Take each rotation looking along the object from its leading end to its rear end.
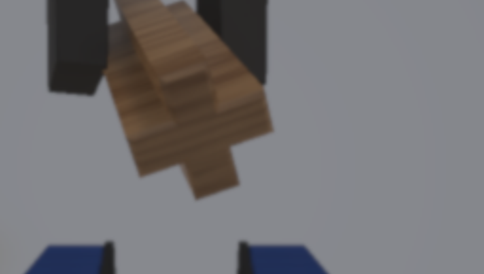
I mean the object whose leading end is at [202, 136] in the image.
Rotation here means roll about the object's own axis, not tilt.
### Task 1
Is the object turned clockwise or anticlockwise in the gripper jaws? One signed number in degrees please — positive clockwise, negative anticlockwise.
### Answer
-26
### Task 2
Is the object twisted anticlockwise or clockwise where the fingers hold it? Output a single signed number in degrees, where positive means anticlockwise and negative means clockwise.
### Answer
26
